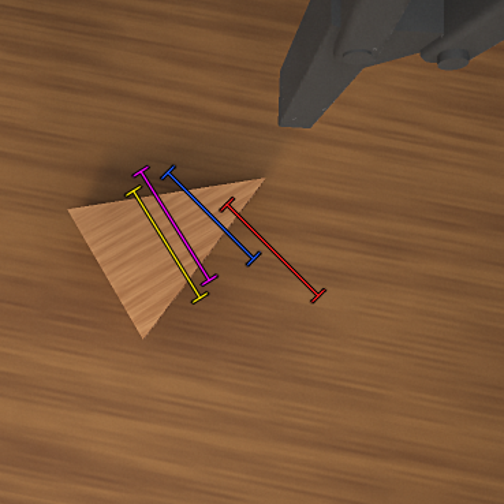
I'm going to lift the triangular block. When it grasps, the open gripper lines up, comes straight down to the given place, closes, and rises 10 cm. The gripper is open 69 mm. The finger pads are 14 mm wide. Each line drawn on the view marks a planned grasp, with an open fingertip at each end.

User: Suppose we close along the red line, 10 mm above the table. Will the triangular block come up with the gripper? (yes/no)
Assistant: no
